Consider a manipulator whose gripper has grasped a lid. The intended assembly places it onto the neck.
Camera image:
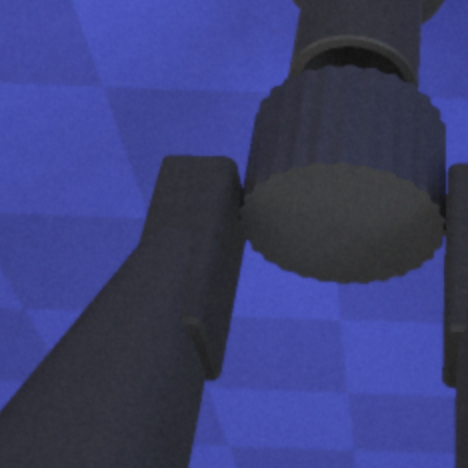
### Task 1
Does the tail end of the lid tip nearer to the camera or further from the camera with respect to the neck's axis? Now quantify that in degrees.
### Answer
further, 1 degree
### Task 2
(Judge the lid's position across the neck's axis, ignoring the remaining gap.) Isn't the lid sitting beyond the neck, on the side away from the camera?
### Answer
Yes
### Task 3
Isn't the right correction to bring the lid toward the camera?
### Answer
Yes
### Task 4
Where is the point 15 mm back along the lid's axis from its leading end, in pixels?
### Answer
[342, 227]
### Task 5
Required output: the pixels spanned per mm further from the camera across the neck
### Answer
5.3
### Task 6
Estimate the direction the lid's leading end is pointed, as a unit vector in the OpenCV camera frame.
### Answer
[0.01, -0.78, 0.62]
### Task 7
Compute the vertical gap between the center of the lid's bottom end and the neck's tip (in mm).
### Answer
8.0 mm
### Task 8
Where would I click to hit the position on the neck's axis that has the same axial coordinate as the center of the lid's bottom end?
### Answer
[348, 129]
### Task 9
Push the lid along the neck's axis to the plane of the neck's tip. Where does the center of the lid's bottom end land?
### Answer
[355, 90]
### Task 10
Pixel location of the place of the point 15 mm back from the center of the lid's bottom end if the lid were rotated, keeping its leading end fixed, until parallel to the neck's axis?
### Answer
[341, 225]
